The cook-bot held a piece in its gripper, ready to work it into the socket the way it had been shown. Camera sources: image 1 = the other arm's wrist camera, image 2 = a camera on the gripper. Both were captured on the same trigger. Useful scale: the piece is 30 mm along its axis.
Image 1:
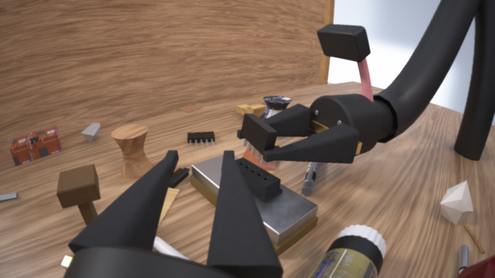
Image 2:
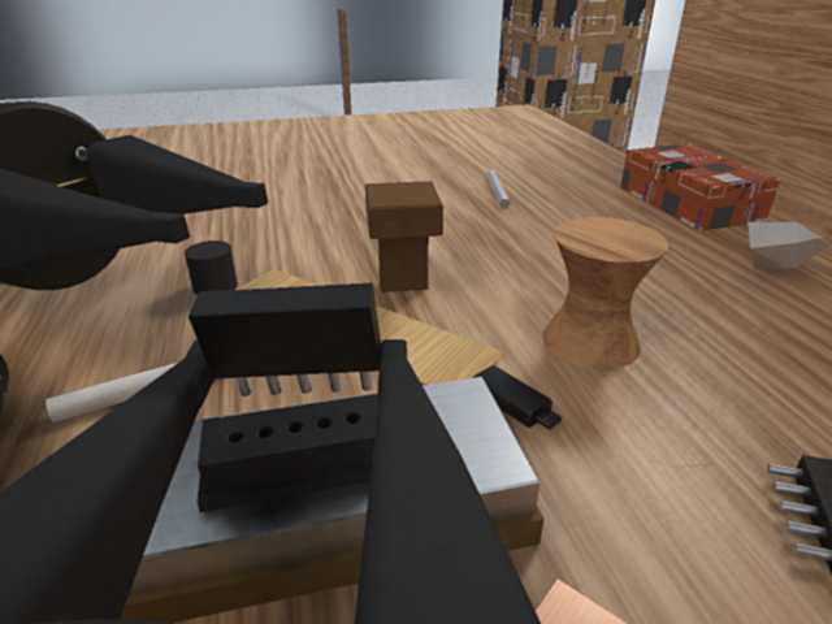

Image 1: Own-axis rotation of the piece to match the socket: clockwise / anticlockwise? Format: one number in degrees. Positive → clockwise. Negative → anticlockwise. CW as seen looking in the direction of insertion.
-13
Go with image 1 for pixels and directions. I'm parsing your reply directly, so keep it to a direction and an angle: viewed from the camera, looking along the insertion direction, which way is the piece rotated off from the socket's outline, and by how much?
clockwise 13°
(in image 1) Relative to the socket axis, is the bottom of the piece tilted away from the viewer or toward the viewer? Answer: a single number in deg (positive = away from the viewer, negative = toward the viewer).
-1
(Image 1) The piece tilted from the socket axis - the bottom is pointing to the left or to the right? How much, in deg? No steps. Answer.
9° left
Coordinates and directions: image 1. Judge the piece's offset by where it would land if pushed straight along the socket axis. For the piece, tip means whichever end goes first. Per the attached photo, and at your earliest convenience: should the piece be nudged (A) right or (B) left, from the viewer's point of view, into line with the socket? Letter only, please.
A
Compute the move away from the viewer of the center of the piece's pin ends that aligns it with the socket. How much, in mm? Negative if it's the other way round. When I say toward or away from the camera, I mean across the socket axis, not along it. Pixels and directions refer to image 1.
-5
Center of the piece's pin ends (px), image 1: (252, 153)
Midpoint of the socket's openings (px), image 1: (253, 170)
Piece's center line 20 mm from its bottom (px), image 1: (257, 133)
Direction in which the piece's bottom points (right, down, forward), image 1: [-0.19, 0.90, 0.39]
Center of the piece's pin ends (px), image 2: (306, 389)
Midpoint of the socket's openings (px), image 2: (294, 426)
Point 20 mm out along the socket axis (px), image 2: (286, 368)
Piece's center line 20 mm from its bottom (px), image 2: (291, 332)
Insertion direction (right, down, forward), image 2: [0.00, 0.85, 0.52]
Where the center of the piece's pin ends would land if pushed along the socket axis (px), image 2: (311, 430)
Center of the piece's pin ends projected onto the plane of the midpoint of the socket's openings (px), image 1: (252, 167)
